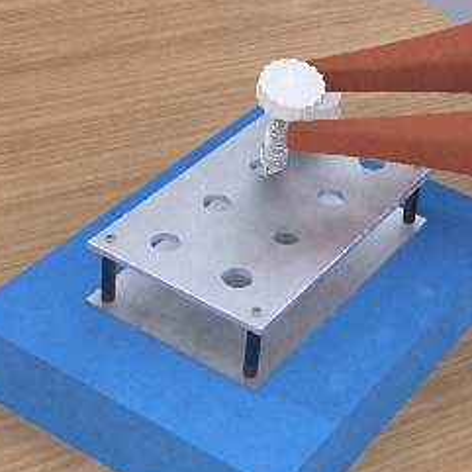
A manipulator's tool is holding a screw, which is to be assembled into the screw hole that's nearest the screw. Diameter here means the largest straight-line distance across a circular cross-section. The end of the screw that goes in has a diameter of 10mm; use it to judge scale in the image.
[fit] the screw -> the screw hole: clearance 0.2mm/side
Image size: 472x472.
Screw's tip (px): [272, 162]
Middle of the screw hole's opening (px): [263, 166]
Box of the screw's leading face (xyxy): [259, 152, 284, 172]
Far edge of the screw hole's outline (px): [264, 159]
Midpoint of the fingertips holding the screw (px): [280, 107]
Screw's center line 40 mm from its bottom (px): [290, 90]
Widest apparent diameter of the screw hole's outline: 28 px
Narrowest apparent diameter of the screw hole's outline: 16 px
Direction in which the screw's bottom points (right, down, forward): [-0.21, 0.71, 0.67]
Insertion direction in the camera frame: [-0.12, 0.88, 0.46]
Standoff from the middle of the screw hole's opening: 1.9 mm
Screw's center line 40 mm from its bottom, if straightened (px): [281, 70]
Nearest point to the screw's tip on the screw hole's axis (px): [264, 162]
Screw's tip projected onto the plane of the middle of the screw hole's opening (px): [271, 166]
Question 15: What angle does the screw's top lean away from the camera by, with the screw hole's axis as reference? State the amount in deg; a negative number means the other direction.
-15
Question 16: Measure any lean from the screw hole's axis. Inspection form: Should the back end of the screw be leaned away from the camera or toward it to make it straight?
The back end should be leaned 15° away from the camera.
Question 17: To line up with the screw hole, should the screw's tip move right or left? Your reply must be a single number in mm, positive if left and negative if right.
2.9
